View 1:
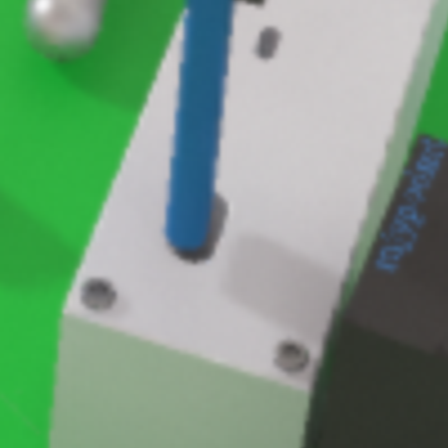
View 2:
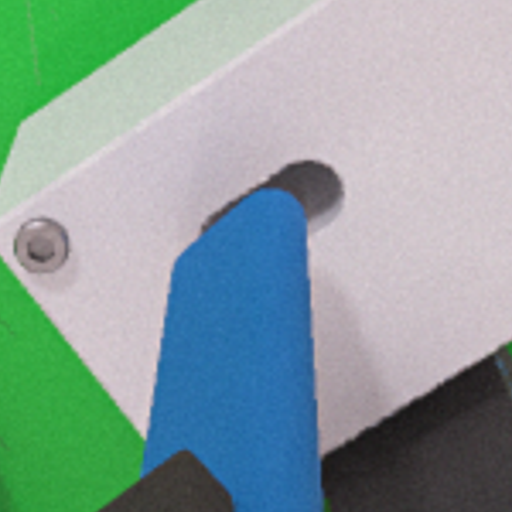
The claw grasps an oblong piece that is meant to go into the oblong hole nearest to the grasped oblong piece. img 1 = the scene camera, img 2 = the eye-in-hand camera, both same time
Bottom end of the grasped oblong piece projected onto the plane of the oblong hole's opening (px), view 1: (186, 236)
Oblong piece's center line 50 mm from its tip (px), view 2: (227, 453)
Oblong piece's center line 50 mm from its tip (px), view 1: (206, 44)
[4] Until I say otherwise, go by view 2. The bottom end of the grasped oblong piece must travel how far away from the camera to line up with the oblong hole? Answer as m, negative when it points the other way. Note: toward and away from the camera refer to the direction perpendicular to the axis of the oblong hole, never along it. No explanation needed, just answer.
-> -0.001
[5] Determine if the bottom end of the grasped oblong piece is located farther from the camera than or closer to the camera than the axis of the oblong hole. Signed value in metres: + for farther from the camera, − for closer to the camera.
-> 0.001
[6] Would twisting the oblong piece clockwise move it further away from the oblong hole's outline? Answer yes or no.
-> No
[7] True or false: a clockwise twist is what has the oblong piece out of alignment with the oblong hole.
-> False
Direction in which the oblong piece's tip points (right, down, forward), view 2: [0.06, -0.30, 0.95]
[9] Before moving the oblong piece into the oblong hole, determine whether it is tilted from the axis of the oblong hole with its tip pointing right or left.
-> Right
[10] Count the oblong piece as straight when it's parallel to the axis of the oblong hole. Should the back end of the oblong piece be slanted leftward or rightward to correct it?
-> It should be slanted rightward.
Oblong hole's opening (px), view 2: (272, 220)
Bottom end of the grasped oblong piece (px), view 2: (238, 249)
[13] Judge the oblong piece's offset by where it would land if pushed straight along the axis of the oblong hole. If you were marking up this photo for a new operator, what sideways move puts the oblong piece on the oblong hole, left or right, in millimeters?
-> Right, 4 mm
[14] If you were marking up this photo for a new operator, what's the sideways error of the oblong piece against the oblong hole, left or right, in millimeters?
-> Left, 4 mm
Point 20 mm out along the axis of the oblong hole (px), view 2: (279, 280)
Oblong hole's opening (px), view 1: (200, 224)
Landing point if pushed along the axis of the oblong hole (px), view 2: (237, 227)
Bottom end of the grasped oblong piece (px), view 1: (189, 211)
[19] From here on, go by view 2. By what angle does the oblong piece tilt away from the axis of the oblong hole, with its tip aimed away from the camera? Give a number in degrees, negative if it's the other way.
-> -1
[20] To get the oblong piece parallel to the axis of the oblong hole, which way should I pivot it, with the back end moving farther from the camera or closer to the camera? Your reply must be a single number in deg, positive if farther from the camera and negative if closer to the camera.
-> -1
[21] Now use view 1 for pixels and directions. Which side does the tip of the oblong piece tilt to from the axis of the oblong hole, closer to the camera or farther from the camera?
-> Farther
